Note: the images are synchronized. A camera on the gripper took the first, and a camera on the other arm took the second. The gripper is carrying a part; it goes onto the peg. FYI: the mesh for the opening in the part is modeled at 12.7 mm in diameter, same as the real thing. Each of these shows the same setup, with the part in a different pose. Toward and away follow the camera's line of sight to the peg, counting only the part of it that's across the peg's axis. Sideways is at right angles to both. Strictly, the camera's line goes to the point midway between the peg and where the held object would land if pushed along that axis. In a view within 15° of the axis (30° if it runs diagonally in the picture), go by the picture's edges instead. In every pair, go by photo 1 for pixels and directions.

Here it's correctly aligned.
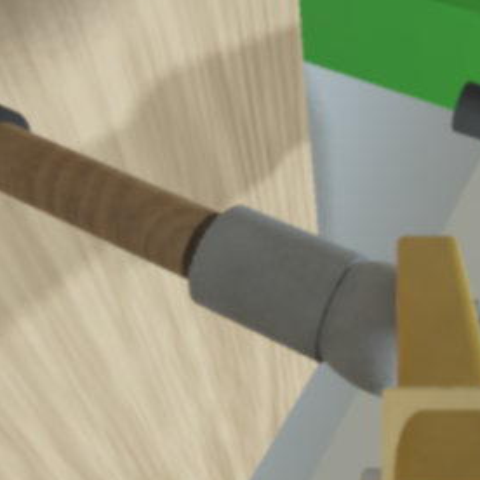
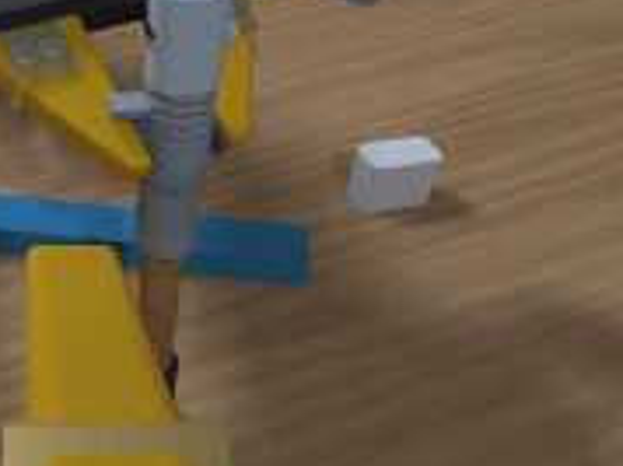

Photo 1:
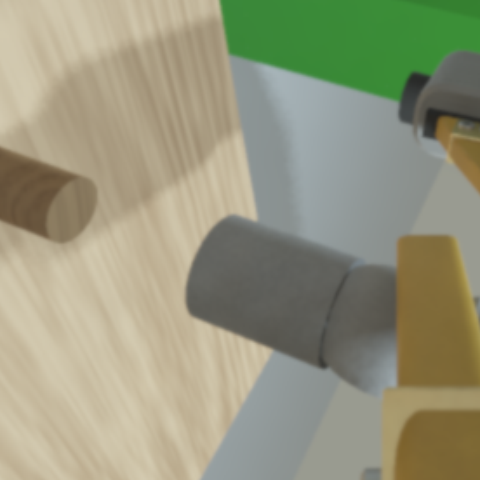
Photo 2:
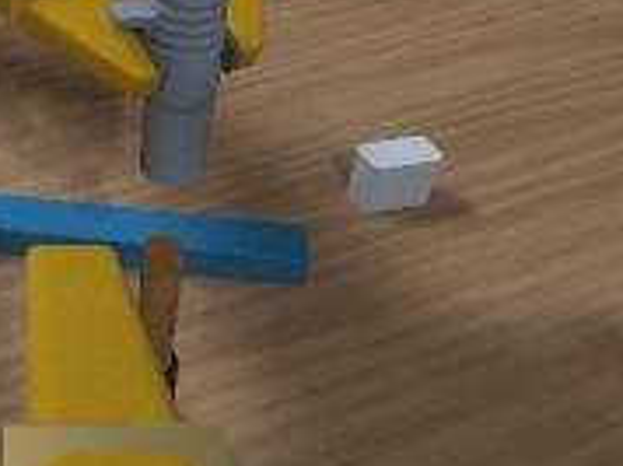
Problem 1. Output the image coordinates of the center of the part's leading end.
(215, 264)
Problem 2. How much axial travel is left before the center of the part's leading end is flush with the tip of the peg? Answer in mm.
28.4 mm
